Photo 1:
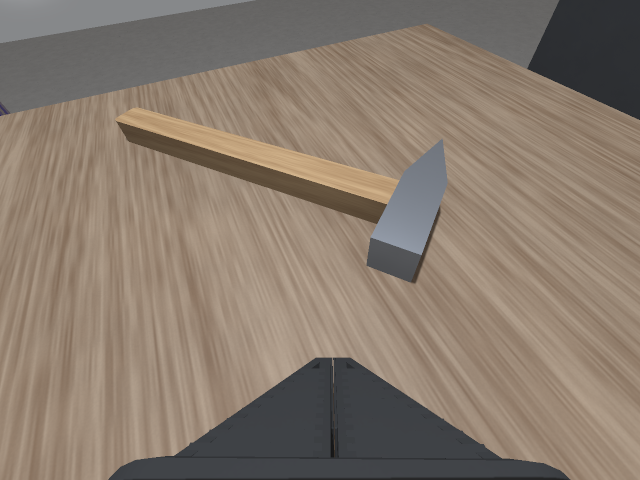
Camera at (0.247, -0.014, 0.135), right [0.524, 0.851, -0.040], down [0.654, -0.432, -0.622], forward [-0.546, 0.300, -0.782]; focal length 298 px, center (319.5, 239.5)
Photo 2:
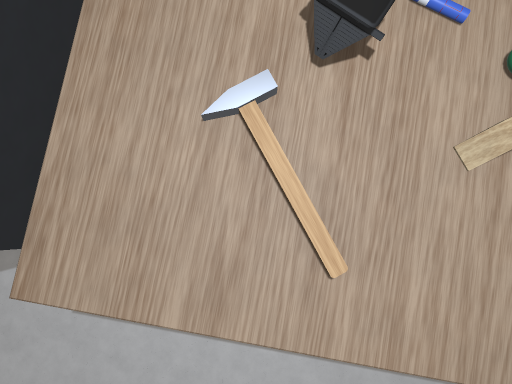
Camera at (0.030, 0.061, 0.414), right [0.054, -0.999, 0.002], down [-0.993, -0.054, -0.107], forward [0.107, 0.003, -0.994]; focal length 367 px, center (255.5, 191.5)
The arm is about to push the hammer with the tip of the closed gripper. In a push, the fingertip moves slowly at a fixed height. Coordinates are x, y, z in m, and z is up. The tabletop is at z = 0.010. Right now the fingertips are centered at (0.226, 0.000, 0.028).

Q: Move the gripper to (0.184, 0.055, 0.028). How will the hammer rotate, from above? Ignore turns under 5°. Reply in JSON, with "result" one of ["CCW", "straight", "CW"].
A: {"result": "straight"}

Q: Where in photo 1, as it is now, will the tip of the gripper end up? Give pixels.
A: (383, 228)

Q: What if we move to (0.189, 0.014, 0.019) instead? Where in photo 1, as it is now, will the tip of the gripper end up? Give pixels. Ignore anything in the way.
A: (313, 290)

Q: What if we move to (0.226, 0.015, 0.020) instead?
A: (367, 363)

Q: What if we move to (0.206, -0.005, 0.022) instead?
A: (294, 343)
